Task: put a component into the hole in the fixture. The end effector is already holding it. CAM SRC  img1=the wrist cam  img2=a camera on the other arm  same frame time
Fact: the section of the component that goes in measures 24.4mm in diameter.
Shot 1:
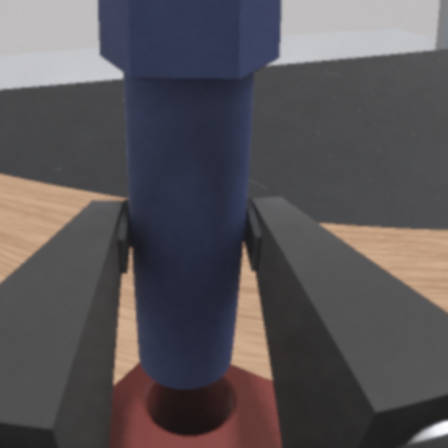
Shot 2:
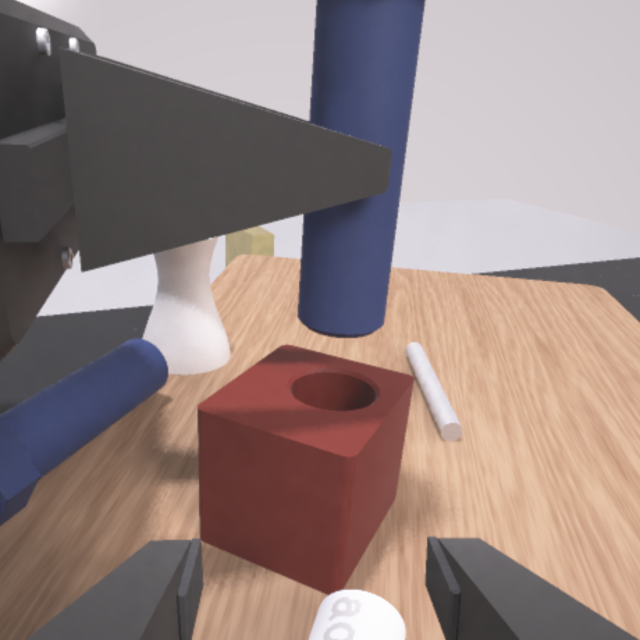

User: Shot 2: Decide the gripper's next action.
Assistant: Shift the component 2 mm toward the camera. Then slide it straight in.
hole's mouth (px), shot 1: [189, 399]
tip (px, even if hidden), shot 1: [185, 358]
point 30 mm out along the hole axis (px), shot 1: [191, 333]
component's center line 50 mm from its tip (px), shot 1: [188, 201]
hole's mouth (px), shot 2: [333, 387]
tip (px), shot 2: [340, 324]
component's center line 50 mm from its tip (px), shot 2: [357, 134]
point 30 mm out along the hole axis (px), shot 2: [342, 290]
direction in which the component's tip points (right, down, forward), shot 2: [-0.05, 0.90, 0.43]
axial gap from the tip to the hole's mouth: 19 mm
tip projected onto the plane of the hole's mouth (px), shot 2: [334, 385]
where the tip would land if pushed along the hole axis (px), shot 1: [184, 398]

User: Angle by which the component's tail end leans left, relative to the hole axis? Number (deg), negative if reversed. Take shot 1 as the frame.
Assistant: 0
